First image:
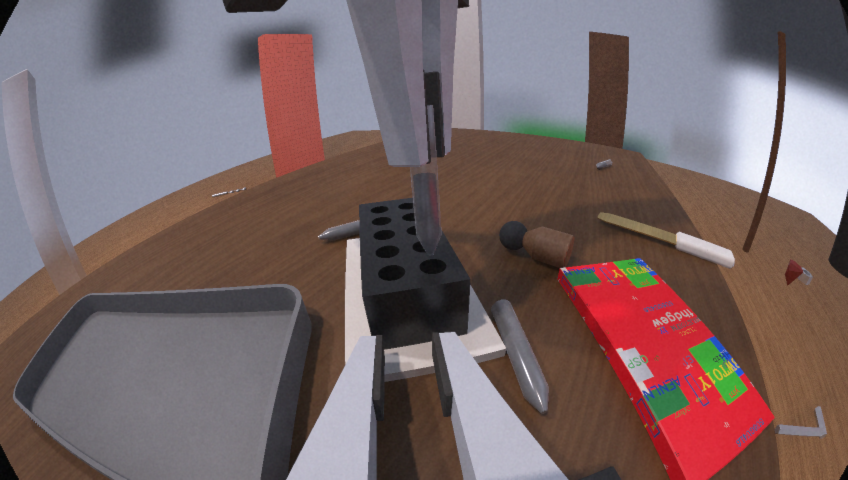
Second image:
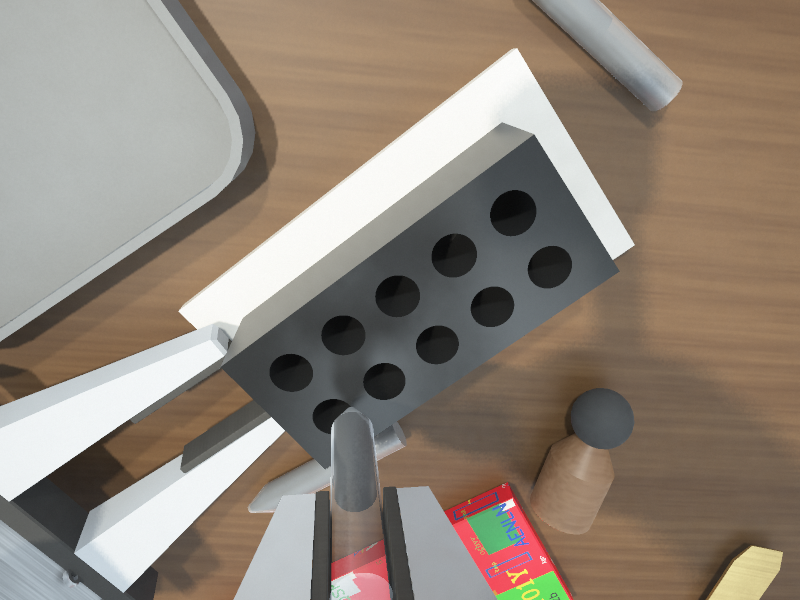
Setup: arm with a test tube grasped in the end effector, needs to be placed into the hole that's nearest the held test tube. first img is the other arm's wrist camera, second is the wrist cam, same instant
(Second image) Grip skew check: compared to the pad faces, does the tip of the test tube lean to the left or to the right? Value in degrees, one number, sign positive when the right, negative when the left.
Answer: 0

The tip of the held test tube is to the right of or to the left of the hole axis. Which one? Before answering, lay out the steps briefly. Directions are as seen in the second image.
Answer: Tip at (351, 411), hole at (333, 416)
Gap along the axis ≈ 2.1 mm
Pushed straight in, it lands at (351, 406)
Its miss has a component of 17.3 px to the right
Scale that way ≈ 4.05 px/mm
Offset = 17.3 / 4.05 = 4.3 mm
Answer: right

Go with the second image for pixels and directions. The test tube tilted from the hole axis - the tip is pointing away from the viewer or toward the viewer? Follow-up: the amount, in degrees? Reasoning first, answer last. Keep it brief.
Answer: If it were straight, the test tube would be seen about 33° from end-on
It's seen about 30° from end-on
Its tail end leans 33 - 30 = 3° toward the viewer, so its tip points away from the viewer
Answer: away, 3°

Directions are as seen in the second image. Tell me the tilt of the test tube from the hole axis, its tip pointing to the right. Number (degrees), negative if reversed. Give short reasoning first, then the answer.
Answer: Tip at (351, 411)
50 mm back along its center line: (359, 567)
If it were straight, that would be at (348, 580)
The difference has a component of 10.3 px to the right
At about 6.16 px/mm, that's 10.3 / 6.16 = 1.7 mm
Its tail end leans asin(1.7 / 50) = 2° that way, so its tip points to the left
Answer: -2
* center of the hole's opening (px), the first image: (432, 266)
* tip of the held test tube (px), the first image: (430, 254)
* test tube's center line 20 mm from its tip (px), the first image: (426, 206)
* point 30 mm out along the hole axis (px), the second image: (328, 501)
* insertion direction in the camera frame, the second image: [-0.07, -0.37, 0.92]
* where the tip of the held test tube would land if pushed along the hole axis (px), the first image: (430, 258)
